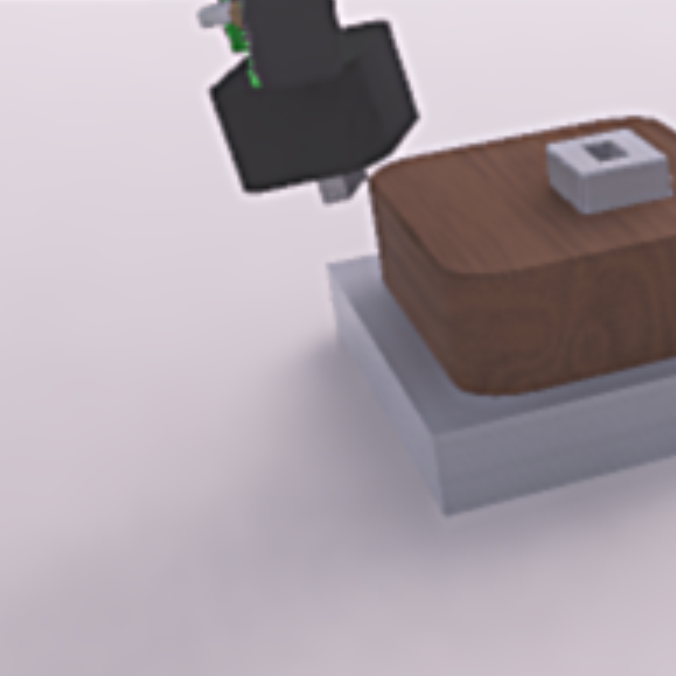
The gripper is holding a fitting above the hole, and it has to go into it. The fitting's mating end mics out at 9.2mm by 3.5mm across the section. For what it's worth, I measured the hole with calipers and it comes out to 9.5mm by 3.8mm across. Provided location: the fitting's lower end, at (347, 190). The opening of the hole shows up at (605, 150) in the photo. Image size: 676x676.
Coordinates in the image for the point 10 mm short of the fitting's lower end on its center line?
(322, 119)
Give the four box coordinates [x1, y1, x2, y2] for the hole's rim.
[581, 140, 629, 161]
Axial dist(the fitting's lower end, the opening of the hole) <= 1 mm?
yes
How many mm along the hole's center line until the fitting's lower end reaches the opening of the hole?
0.9 mm
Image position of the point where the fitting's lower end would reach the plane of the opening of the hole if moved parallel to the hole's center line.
(348, 197)
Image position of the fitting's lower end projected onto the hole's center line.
(604, 144)
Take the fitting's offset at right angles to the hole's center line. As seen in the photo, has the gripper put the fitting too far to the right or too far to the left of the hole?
It has put it too far to the left.
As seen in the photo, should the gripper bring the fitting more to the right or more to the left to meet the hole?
It should bring it more to the right.
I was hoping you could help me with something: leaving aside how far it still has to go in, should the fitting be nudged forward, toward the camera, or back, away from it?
back
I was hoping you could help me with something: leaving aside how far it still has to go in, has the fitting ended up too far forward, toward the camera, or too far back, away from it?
forward
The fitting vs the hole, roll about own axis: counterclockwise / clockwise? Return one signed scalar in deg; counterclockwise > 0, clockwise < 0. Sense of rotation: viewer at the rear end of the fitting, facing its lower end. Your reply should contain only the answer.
-25
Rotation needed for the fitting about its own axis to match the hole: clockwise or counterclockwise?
counterclockwise
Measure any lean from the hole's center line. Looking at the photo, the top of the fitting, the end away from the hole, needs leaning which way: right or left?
right
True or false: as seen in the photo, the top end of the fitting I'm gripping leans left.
True
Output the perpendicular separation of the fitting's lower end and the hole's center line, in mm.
33.7
